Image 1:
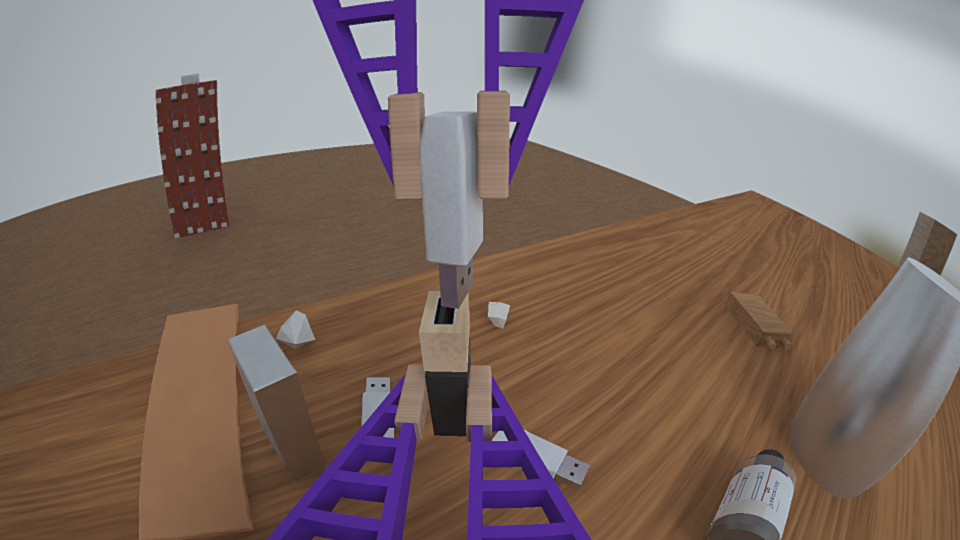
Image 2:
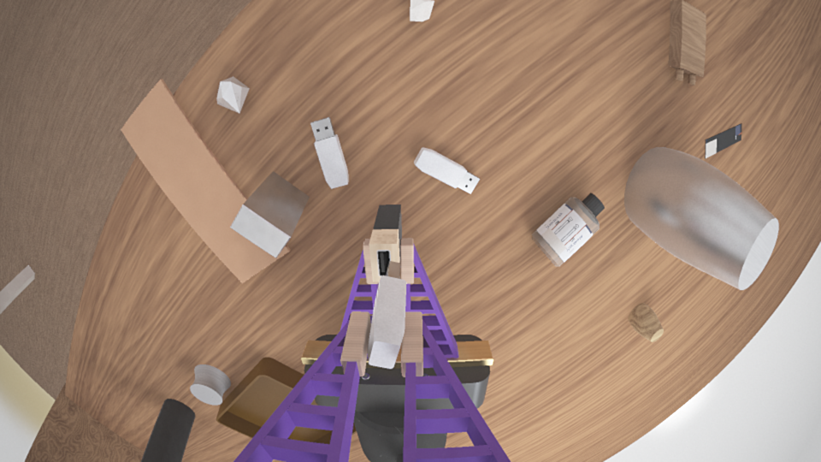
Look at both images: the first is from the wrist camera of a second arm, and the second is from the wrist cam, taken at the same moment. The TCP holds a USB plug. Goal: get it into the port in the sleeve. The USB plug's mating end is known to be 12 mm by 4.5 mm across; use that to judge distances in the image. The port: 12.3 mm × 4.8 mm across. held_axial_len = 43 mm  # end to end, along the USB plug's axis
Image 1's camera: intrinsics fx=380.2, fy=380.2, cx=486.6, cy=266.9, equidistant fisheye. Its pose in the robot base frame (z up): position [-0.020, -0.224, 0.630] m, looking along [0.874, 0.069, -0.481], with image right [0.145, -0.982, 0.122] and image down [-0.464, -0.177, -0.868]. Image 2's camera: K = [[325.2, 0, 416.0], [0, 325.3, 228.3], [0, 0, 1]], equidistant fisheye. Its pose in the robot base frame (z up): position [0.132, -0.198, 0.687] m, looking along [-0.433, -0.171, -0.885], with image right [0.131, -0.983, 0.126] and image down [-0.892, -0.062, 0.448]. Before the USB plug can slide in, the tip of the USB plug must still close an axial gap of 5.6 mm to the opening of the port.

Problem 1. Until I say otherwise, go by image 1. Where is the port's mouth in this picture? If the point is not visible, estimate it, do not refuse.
(445, 310)
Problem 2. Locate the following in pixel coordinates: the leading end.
(457, 294)
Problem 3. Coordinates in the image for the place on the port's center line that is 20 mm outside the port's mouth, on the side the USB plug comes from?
(440, 239)
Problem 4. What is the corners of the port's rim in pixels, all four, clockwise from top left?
(438, 297), (456, 297), (453, 324), (433, 324)
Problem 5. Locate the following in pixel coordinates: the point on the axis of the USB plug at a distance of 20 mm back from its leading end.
(454, 219)
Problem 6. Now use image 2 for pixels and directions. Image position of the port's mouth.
(384, 263)
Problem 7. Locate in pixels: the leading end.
(392, 273)
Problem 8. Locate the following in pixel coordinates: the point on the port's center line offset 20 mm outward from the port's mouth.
(379, 293)
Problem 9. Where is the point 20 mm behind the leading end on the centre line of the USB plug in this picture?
(388, 305)
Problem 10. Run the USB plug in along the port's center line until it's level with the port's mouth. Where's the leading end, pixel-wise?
(393, 266)
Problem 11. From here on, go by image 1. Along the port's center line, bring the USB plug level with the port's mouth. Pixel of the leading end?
(458, 313)
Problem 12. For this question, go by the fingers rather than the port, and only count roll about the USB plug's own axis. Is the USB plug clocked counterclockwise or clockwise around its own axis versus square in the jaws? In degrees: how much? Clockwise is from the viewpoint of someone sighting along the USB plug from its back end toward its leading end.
Clockwise, 15 deg
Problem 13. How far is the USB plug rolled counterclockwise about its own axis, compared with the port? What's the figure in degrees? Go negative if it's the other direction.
-15
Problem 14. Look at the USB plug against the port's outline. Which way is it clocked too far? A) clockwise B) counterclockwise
A
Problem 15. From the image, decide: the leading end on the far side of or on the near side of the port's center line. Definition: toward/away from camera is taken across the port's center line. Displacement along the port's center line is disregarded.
Near side
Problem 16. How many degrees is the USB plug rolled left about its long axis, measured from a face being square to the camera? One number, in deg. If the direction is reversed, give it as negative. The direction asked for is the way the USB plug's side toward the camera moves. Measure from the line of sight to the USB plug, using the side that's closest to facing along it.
20
